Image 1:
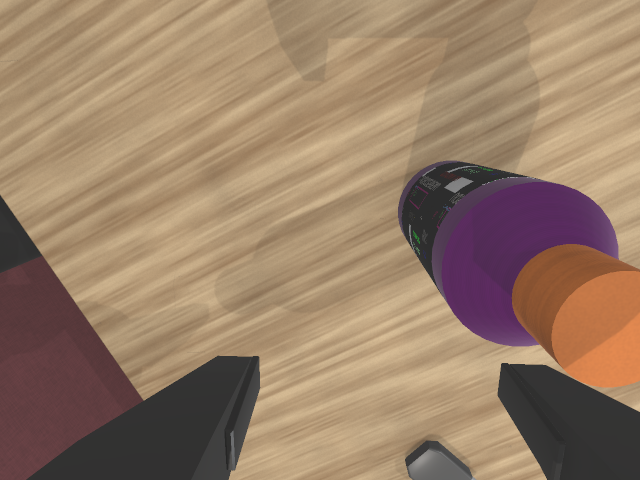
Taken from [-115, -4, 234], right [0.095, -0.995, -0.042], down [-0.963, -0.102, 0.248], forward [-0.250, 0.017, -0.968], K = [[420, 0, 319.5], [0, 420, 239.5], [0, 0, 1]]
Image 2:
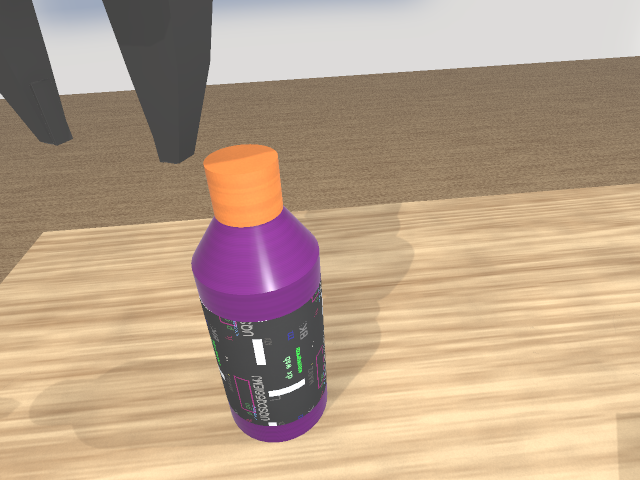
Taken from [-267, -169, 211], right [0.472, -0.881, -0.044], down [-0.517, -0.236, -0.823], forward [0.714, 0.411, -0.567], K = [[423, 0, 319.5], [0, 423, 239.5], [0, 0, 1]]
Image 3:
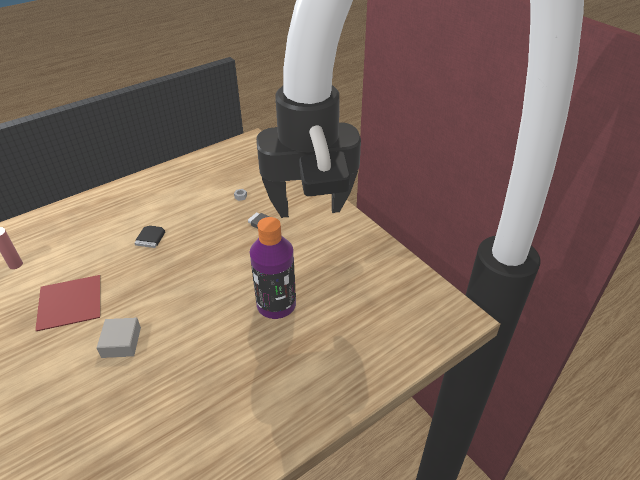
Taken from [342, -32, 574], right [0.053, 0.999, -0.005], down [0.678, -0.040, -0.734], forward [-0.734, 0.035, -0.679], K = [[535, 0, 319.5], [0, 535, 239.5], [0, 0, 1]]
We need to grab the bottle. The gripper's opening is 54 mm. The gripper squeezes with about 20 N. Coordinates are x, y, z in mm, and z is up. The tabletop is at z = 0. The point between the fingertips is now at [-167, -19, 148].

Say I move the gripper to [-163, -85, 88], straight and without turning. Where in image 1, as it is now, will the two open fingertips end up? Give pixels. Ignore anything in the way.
[470, 288] and [622, 291]

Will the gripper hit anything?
Yes.
